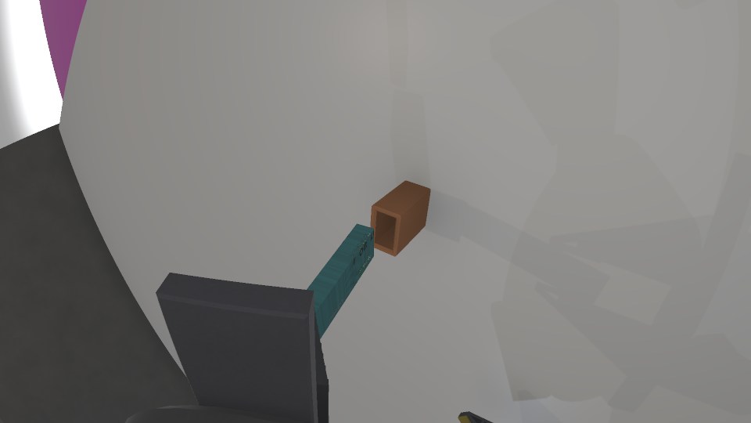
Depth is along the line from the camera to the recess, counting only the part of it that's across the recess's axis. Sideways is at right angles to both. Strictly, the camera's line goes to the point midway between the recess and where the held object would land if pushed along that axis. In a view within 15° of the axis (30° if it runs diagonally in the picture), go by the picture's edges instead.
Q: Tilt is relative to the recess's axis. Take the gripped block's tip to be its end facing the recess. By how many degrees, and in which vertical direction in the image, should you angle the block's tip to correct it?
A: 10° down

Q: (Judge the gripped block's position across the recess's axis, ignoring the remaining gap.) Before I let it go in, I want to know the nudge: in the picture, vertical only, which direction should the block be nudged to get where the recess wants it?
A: Down

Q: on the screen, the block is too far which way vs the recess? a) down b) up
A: b

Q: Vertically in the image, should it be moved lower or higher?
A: Lower
